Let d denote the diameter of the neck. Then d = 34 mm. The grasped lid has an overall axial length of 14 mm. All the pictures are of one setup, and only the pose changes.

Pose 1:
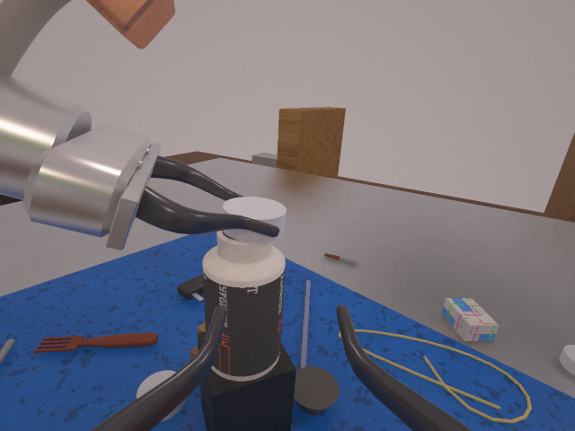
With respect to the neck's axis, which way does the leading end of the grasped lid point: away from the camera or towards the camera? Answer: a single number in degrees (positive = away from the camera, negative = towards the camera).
+1
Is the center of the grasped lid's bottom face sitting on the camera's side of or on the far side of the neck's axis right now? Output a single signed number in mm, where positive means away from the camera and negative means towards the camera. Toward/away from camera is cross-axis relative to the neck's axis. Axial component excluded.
+0.7
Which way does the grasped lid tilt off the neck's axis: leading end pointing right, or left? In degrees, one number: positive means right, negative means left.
-3
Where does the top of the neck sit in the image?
(244, 231)

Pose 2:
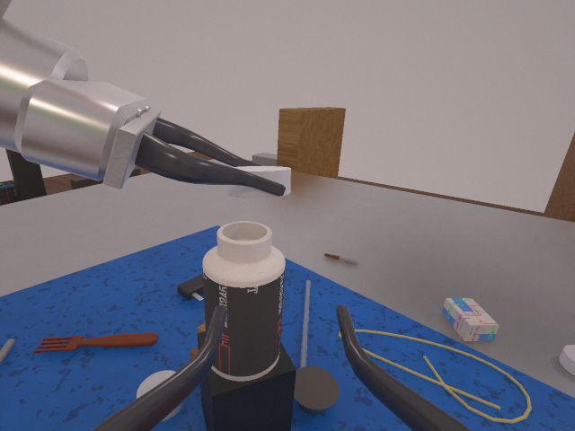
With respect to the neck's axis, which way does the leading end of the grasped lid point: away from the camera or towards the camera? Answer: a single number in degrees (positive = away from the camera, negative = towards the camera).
-9
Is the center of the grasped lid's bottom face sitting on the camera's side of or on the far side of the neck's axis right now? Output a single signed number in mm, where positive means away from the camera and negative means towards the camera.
+0.9
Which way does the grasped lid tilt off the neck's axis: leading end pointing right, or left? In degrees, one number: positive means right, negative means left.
+2
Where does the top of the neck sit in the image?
(244, 231)

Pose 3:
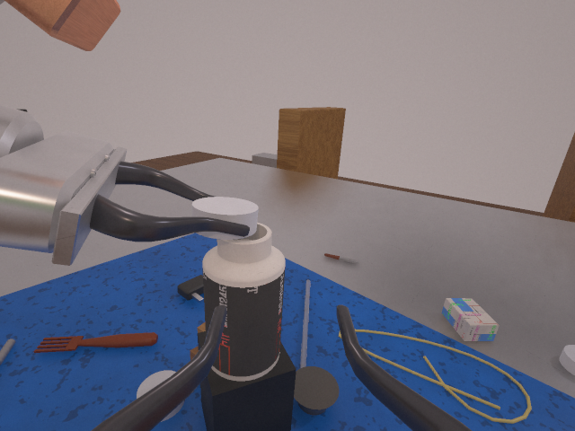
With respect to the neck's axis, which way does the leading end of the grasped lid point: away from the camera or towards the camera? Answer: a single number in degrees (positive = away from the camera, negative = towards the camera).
-4
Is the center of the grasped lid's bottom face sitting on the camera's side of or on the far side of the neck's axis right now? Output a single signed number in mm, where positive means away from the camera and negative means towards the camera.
-2.8
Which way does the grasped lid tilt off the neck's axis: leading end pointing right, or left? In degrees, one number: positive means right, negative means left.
-4
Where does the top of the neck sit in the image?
(244, 231)
